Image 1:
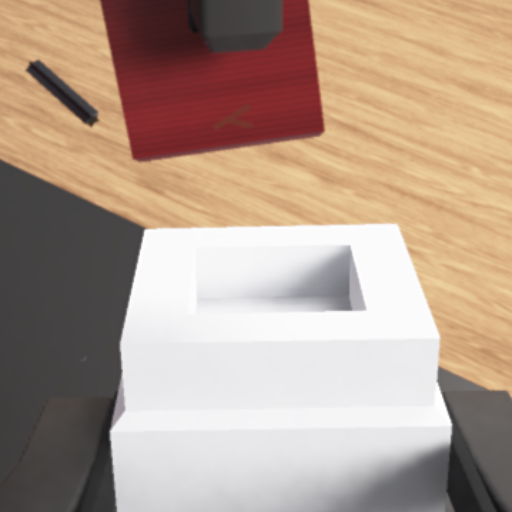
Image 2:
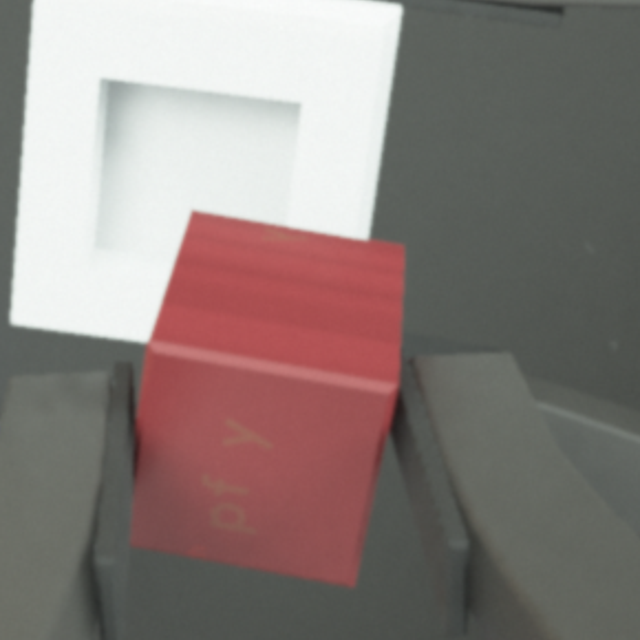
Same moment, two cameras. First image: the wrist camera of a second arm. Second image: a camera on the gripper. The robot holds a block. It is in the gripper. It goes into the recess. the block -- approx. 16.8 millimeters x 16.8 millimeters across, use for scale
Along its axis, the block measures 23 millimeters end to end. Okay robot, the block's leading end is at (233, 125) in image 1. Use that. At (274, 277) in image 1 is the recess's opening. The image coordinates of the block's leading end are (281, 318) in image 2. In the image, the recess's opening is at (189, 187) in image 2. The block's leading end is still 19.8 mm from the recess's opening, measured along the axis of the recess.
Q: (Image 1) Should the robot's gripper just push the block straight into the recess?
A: Not yet. Swing the block's back end 8 degrees right, pivoting on its leading end. Turn it 2 degrees counterclockwise, as seen from its back end. Shift the block 0.004 m right and 0.010 m to the far side. Then guide it straight in.
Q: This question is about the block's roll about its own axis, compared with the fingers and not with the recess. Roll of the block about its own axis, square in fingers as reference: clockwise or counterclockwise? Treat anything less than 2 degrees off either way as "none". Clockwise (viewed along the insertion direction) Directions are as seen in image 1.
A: Clockwise
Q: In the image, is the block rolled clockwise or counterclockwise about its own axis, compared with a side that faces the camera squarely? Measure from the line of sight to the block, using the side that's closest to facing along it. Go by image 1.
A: Clockwise
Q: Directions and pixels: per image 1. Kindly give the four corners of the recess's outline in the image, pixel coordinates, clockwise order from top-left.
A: (194, 247), (350, 244), (367, 311), (187, 314)
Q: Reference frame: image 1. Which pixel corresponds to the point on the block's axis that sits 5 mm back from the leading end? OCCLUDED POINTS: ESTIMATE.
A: (224, 72)
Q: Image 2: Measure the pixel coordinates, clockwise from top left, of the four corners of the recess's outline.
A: (99, 76), (302, 102), (277, 295), (82, 269)
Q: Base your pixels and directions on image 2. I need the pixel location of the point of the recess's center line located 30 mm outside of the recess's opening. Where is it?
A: (147, 296)
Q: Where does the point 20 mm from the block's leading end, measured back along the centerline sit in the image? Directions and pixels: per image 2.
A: (257, 450)
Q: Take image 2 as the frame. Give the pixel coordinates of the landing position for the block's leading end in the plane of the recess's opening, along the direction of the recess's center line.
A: (292, 244)
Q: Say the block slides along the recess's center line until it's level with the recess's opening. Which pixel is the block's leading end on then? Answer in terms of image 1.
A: (237, 316)
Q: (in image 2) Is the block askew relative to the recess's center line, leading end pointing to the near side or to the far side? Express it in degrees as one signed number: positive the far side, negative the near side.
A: -8
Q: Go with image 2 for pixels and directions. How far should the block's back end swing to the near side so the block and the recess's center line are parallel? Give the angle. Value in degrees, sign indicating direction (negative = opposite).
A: 8
